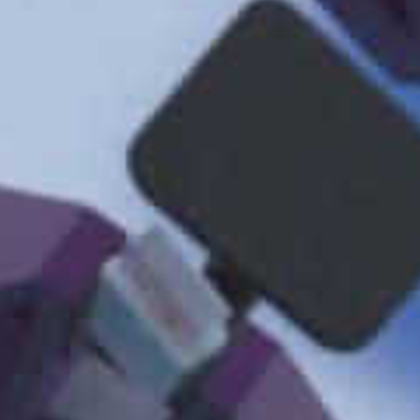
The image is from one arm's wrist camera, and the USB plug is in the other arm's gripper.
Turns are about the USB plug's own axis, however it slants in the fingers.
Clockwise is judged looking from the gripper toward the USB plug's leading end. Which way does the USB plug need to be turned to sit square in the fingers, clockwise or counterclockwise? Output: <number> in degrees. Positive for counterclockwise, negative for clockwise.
-18
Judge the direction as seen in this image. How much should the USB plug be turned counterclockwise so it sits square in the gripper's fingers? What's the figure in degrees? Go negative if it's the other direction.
18
